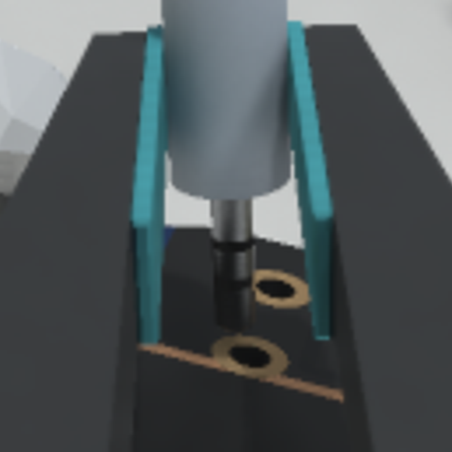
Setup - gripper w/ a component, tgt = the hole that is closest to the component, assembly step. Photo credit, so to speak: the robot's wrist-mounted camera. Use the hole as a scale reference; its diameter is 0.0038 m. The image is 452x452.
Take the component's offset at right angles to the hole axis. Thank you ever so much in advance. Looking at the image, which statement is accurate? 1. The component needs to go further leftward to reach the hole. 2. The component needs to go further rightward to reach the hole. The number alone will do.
2
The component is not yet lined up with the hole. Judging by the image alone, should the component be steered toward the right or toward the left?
Toward the right
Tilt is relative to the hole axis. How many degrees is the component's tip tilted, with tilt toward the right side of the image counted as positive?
12°
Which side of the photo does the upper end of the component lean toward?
The left.
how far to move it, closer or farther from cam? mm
closer, 1.2 mm
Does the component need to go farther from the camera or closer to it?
Closer to the camera, by 1.2 mm.
